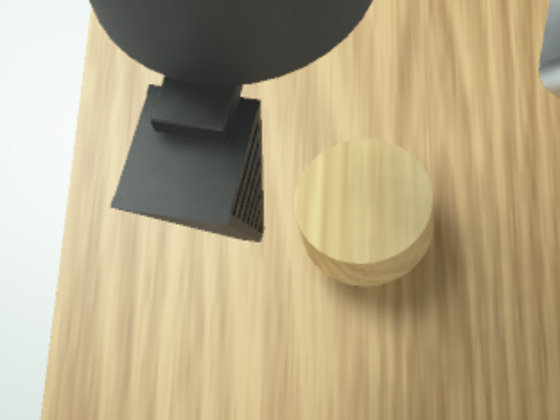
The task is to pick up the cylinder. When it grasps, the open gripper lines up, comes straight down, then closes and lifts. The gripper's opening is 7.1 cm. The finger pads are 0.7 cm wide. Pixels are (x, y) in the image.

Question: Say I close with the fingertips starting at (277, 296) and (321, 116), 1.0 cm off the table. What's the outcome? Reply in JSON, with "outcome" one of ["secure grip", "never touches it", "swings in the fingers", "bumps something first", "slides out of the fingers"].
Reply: {"outcome": "slides out of the fingers"}
